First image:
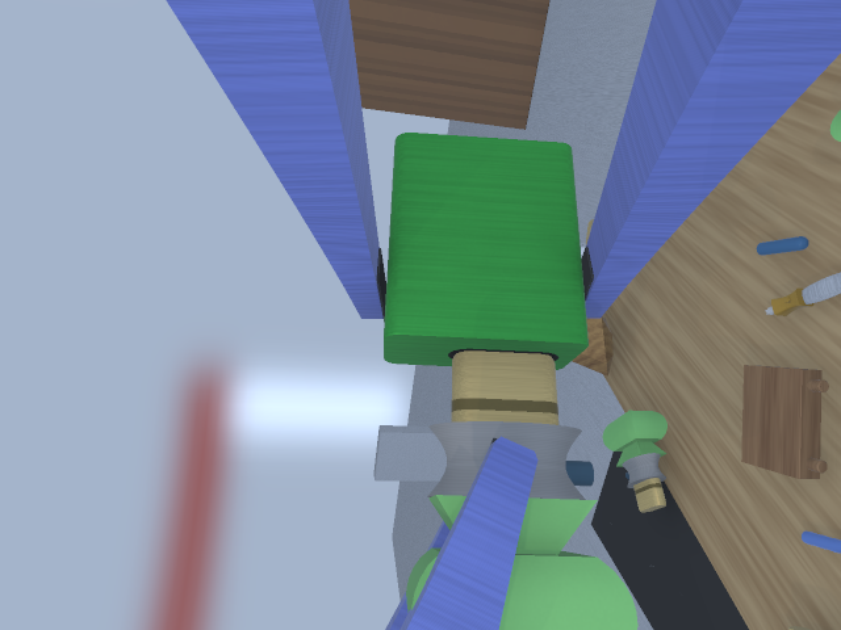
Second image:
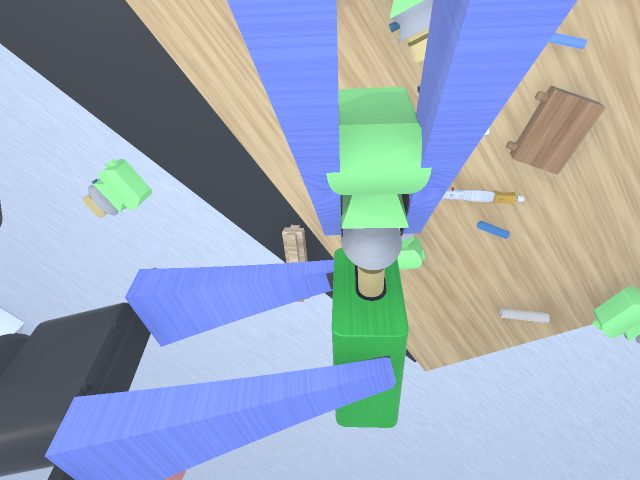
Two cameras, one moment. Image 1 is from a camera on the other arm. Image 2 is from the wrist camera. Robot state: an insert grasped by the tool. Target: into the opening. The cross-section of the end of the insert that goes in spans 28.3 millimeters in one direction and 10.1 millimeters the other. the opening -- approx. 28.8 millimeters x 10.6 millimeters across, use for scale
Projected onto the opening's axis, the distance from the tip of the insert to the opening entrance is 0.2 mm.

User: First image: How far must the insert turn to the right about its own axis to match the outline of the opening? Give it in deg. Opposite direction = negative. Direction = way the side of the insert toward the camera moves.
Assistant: 0
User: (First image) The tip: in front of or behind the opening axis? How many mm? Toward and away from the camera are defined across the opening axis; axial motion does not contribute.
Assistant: 0.0 mm
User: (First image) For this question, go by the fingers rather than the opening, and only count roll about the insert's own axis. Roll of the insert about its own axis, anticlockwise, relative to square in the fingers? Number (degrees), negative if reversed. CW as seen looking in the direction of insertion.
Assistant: -1
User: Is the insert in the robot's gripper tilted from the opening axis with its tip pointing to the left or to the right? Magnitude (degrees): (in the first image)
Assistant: 0°
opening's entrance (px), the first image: (503, 356)
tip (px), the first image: (503, 357)
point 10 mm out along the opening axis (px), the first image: (504, 392)
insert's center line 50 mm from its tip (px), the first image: (508, 556)
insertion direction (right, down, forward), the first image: [0.03, -0.93, 0.35]
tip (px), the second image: (369, 274)
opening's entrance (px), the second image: (369, 275)
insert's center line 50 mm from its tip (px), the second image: (373, 166)
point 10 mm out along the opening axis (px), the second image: (370, 256)
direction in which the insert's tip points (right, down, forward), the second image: [0.05, 0.81, 0.59]
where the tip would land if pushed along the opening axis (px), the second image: (369, 275)
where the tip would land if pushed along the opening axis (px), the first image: (503, 356)
